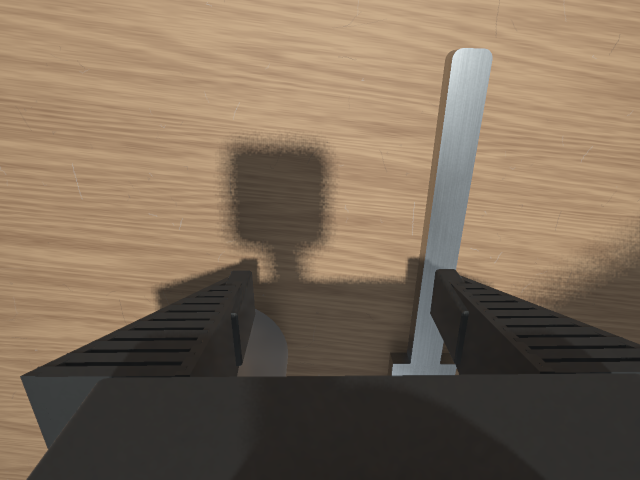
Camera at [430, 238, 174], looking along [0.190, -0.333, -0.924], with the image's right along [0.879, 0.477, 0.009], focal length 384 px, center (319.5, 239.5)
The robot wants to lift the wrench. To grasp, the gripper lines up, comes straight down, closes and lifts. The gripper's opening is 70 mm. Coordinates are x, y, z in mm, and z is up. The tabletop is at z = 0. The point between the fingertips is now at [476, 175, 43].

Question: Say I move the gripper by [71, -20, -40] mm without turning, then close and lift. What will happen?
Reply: It's held firmly, and lifts cleanly.

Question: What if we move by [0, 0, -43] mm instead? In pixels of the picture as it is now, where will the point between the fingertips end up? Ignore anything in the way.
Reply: [337, 248]

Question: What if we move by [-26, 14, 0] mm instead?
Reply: [301, 235]

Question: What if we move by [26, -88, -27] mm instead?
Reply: [301, 410]

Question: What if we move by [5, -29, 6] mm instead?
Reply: [318, 361]

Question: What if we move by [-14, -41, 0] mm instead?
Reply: [264, 354]

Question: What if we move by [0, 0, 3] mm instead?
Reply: [343, 297]

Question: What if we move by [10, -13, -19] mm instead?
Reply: [345, 302]
